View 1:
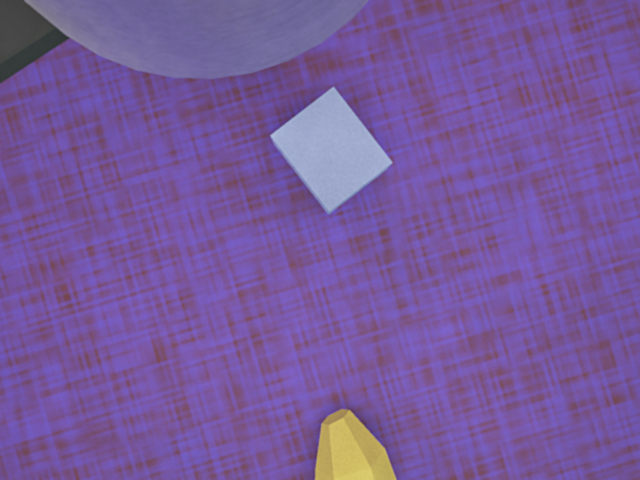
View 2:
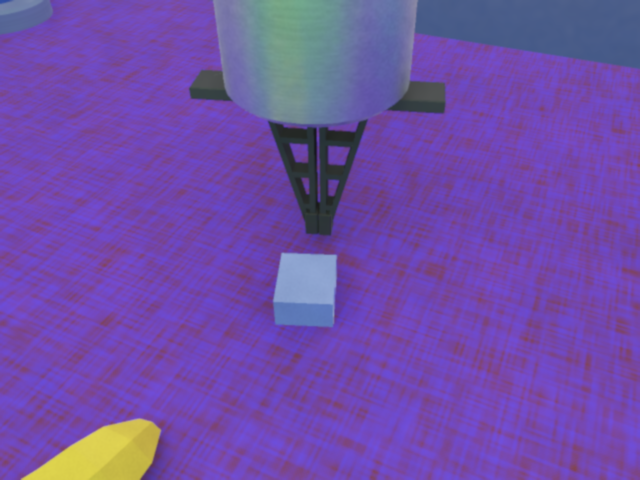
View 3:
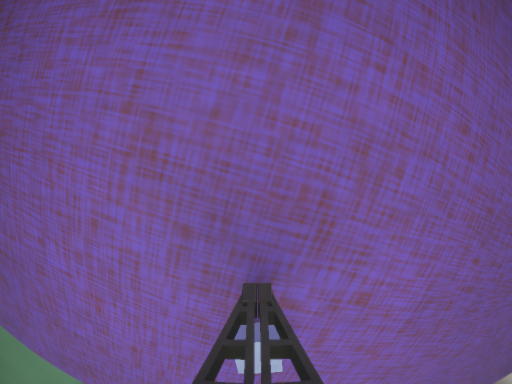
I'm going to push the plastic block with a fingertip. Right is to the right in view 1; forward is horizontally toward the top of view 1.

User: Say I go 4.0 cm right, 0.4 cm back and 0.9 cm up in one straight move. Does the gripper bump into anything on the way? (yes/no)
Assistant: no
